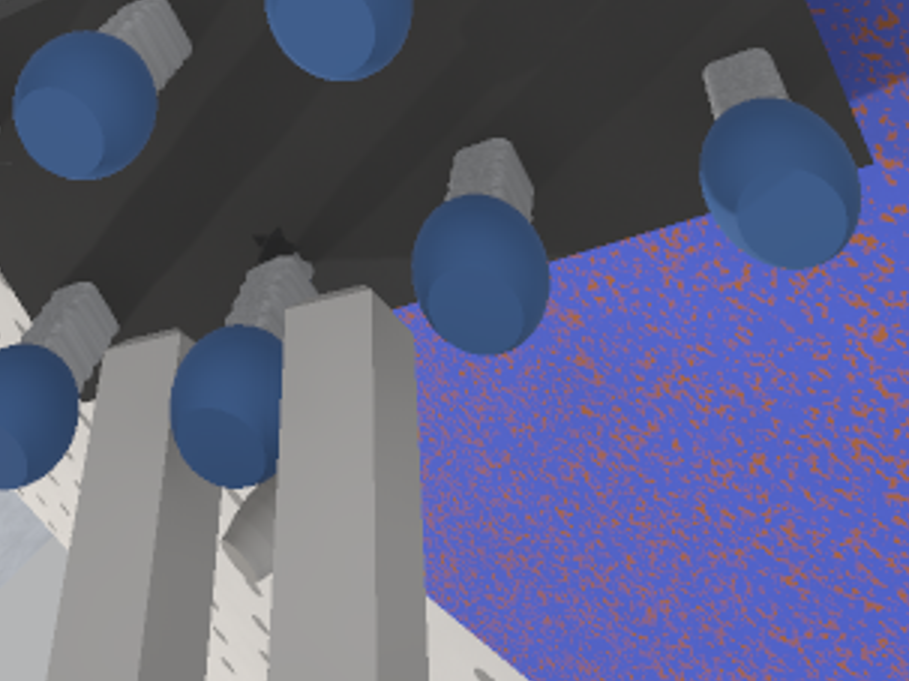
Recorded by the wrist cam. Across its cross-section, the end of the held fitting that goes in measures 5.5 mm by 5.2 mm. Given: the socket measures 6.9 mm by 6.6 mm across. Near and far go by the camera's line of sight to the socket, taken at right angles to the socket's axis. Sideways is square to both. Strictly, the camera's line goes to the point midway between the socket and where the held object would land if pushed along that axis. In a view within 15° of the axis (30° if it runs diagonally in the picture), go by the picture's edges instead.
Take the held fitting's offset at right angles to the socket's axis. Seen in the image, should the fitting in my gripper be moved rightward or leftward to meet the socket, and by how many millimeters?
Leftward, 3.2 mm
